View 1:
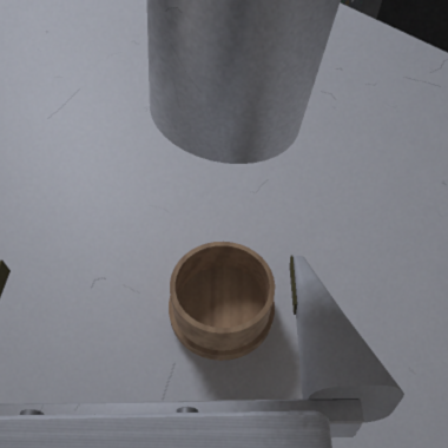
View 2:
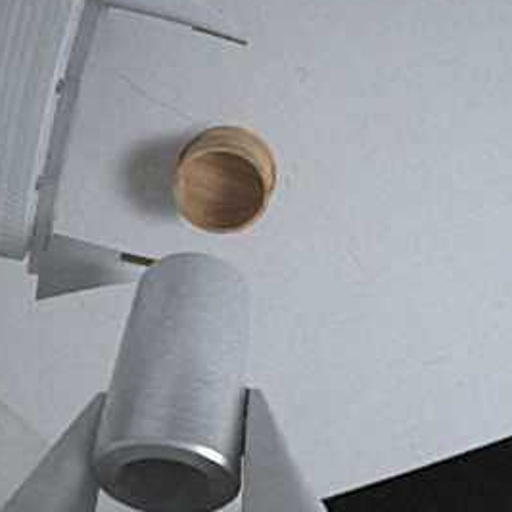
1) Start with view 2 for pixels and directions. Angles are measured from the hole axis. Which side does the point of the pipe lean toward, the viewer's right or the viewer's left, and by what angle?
The viewer's left, 2°
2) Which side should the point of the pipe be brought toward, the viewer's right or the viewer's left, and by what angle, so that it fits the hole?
The viewer's right, 2°
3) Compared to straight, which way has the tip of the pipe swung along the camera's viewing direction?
Toward the camera
